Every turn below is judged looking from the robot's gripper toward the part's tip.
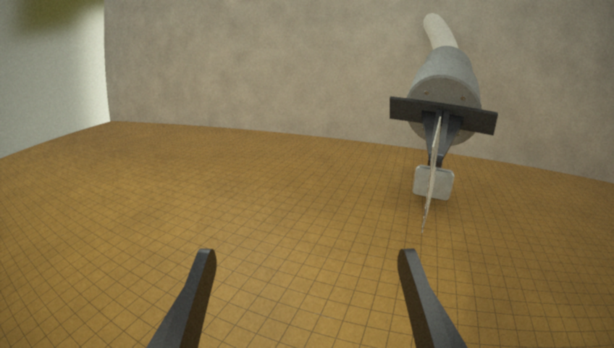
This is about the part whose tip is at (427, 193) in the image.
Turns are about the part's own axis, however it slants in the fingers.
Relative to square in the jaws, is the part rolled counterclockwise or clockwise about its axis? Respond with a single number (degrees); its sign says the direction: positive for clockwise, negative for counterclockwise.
3
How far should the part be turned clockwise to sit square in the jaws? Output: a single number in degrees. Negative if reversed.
-3
